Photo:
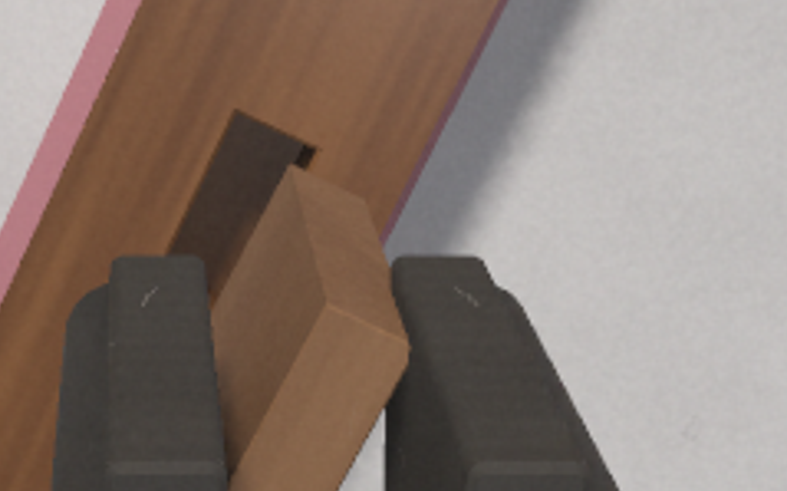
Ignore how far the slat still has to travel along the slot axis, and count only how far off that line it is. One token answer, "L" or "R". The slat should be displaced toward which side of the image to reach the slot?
L
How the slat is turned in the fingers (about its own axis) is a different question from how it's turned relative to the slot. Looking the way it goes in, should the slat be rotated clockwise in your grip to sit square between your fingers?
No
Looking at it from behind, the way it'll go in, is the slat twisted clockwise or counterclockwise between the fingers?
clockwise
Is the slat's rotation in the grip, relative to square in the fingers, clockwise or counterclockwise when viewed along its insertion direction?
Clockwise
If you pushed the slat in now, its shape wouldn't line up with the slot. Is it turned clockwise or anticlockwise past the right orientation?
It's turned clockwise past it.
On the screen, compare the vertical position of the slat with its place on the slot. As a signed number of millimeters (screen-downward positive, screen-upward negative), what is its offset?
-2.6 mm
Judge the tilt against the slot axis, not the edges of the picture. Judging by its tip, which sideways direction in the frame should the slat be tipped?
Right
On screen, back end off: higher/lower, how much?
Lower, 2°
